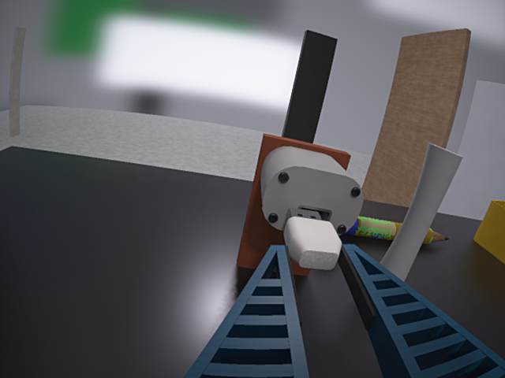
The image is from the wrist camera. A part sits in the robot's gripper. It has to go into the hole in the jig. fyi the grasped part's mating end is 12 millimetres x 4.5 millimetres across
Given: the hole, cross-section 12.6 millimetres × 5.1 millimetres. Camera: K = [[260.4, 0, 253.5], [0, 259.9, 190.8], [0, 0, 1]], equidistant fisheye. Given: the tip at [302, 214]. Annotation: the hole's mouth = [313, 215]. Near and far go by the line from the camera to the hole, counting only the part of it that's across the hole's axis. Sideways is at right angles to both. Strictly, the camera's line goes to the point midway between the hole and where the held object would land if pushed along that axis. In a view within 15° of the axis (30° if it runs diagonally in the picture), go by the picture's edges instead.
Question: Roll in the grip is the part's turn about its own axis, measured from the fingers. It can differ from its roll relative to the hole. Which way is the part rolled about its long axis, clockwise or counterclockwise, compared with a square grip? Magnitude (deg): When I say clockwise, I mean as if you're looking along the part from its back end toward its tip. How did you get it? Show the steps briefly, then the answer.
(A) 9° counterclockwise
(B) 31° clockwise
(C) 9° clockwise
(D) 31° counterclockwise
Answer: Across its tip, its midline runs from [288, 212] to [316, 216]
Square in the fingers, that would run from [287, 214] to [317, 214]
So it's rolled about 9° clockwise
=> C
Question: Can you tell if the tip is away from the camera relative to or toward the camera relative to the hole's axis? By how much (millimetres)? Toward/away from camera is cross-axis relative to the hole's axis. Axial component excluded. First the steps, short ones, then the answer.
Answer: Tip at [302, 214], hole at [313, 215]
Gap along the axis ≈ 0.8 mm
Pushed straight in, it lands at [302, 213]
Its miss has a component of 6.1 px toward the camera
Scale that way ≈ 2.15 px/mm
Offset = 6.1 / 2.15 = 2.8 mm
=> Toward, 2.8 mm
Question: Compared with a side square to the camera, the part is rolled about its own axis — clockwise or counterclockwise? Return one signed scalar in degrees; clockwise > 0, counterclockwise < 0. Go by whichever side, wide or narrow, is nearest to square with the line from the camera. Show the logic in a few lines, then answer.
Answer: Across its tip, its midline runs from [288, 212] to [316, 216]
Square to the camera, that would run from [288, 219] to [316, 209]
So it's rolled about 33° clockwise
=> 33
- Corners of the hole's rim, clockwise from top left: [300, 207], [330, 212], [326, 223], [297, 218]
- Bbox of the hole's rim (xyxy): [297, 207, 330, 223]
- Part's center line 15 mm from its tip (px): [309, 234]
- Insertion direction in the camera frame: [0.00, -0.39, 0.92]
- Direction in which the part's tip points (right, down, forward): [0.00, -0.38, 0.92]
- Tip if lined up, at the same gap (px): [314, 216]
